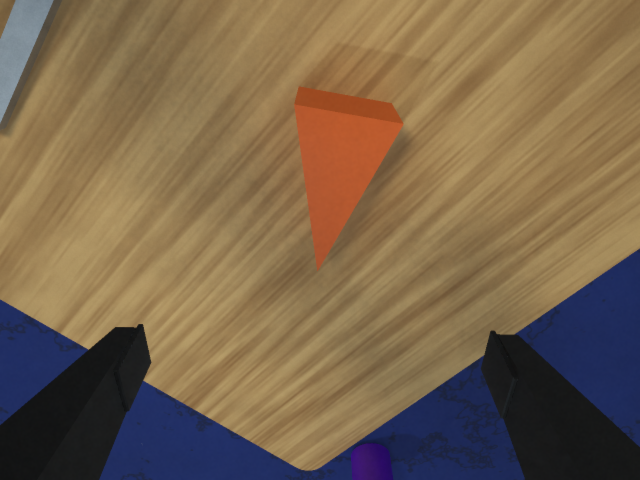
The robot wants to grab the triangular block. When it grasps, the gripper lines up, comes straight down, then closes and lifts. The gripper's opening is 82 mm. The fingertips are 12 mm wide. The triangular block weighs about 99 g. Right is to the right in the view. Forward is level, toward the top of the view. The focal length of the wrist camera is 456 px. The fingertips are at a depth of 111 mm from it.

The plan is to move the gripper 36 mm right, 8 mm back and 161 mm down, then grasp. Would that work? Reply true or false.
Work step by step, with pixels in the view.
Open fingertips: (312, 157) and (458, 160)
Their height above the table: 20 mm
Way in: a finger hits the triangular block at (310, 183).
Answer: false

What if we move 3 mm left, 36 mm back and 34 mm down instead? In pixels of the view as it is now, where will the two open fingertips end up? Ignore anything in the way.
(191, 356) and (428, 360)

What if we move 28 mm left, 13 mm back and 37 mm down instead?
(109, 294) and (359, 299)
